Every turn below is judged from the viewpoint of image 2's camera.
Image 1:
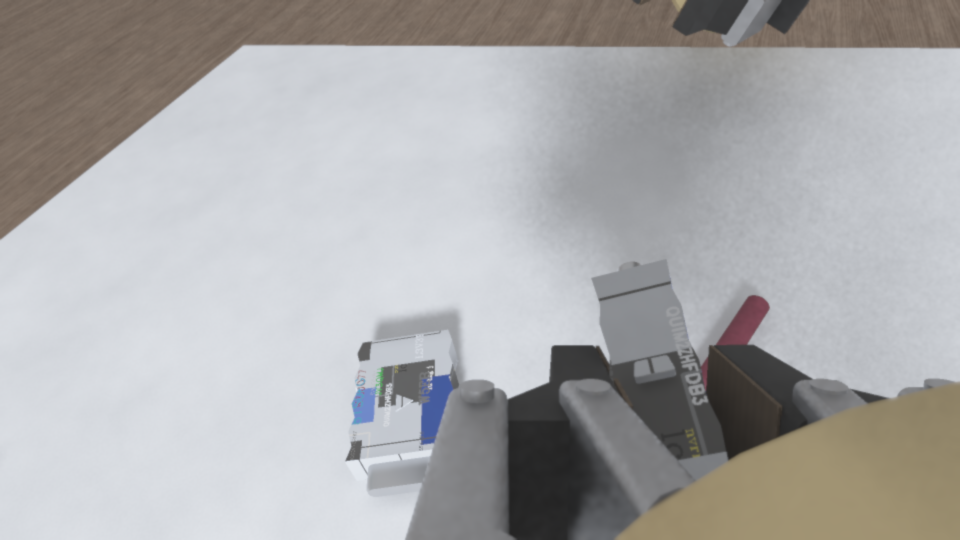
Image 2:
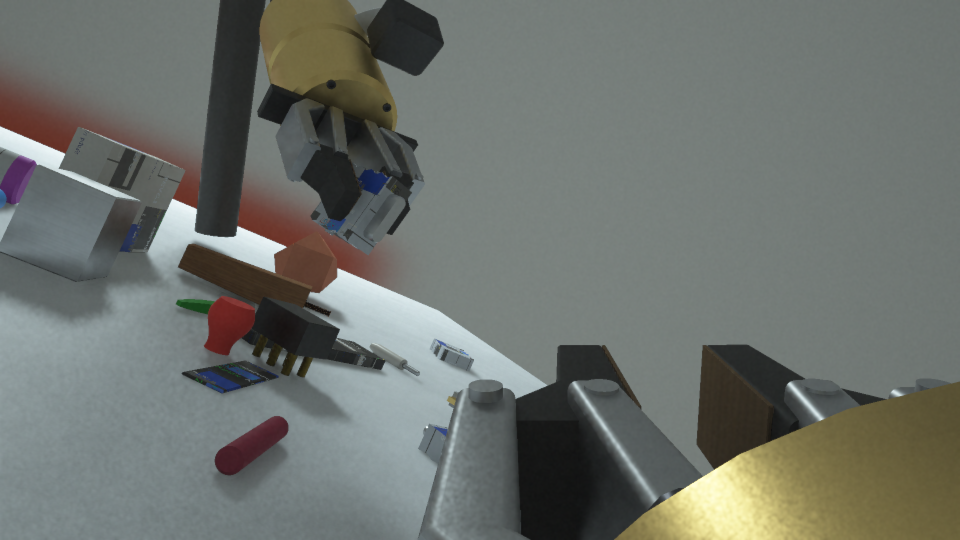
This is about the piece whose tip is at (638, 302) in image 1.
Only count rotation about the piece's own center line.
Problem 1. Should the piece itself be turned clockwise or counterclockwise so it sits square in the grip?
Counterclockwise
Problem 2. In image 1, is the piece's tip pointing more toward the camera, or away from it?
Away
